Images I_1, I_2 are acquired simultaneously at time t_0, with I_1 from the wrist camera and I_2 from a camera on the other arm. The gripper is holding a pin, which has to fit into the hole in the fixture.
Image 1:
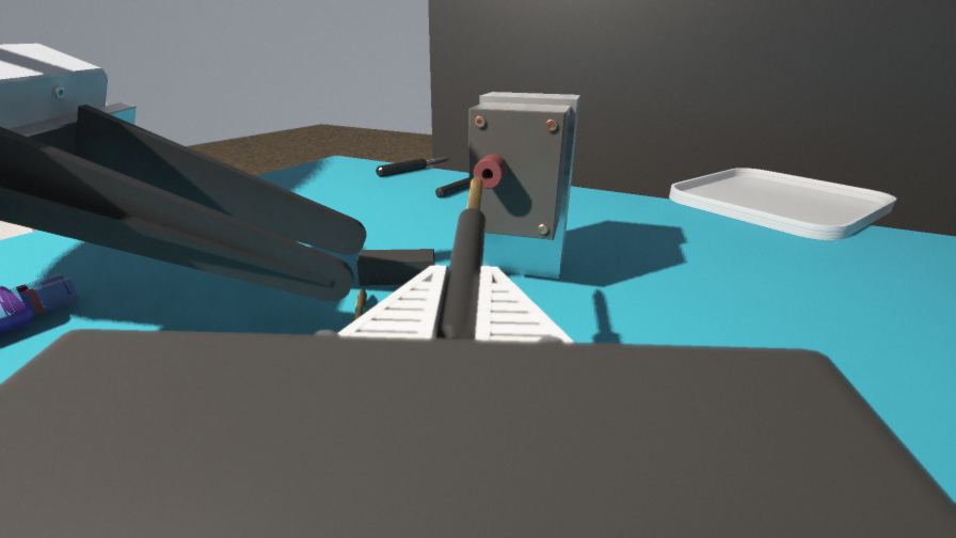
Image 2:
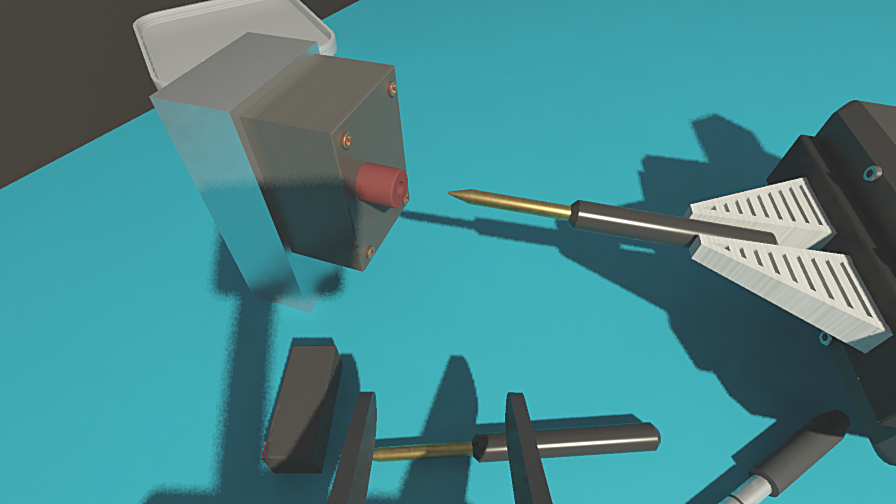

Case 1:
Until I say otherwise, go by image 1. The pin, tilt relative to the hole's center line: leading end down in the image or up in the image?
up

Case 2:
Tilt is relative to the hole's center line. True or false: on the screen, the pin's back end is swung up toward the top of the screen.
False
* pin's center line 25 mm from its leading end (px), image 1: (474, 201)
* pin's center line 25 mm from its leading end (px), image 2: (525, 205)
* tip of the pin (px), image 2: (447, 192)
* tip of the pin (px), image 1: (477, 176)
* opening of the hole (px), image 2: (400, 189)
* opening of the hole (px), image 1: (487, 174)

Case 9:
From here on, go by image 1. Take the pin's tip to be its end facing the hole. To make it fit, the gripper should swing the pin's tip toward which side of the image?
Right
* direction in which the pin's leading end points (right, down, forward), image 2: [-0.99, -0.17, 0.03]
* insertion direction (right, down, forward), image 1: [0.25, -0.41, 0.88]
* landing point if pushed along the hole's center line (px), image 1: (487, 167)
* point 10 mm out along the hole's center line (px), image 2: (428, 195)
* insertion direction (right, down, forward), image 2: [-0.94, -0.23, 0.26]
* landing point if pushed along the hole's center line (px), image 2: (399, 182)

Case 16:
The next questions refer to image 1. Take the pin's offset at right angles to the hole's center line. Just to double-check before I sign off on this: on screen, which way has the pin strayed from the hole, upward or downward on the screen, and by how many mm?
Upward, 3.1 mm

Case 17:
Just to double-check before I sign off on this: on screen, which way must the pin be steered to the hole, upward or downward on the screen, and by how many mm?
Downward, 3.1 mm

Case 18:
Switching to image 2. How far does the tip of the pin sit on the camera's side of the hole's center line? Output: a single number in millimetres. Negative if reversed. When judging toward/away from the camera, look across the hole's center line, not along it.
2.2

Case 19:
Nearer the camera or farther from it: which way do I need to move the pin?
Farther from it.
